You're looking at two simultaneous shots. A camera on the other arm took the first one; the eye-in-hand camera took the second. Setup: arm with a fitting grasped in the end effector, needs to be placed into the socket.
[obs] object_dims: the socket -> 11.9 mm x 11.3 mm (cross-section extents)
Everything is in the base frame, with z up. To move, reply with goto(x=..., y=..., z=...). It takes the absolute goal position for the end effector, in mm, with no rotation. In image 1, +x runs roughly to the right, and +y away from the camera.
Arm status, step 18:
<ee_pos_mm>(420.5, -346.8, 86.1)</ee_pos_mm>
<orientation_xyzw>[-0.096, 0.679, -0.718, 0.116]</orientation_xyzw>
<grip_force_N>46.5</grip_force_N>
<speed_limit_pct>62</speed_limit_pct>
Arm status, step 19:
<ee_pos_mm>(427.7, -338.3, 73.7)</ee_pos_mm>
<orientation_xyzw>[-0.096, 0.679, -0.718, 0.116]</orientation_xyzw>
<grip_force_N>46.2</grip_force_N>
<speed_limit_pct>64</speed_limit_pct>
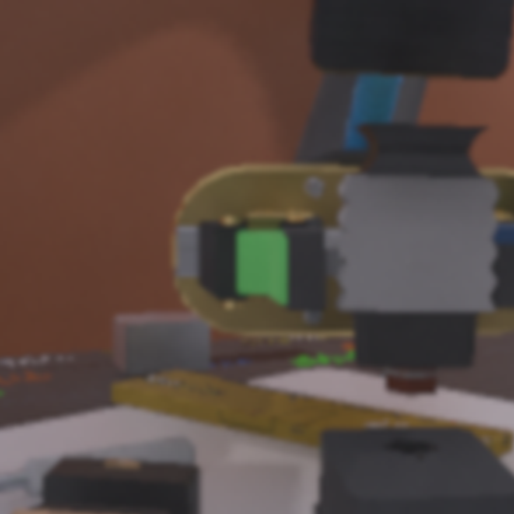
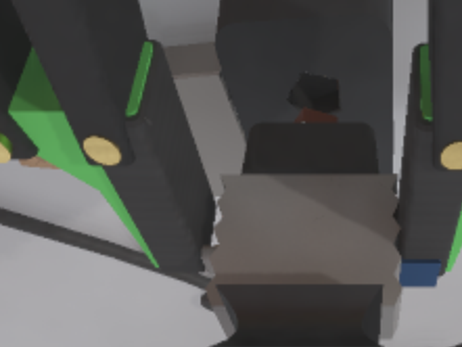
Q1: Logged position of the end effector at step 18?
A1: (420.5, -346.8, 86.1)

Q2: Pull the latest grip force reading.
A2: 46.2 N

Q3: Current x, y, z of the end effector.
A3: (427.7, -338.3, 73.7)

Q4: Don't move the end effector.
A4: goto(x=427.7, y=-338.3, z=73.7)
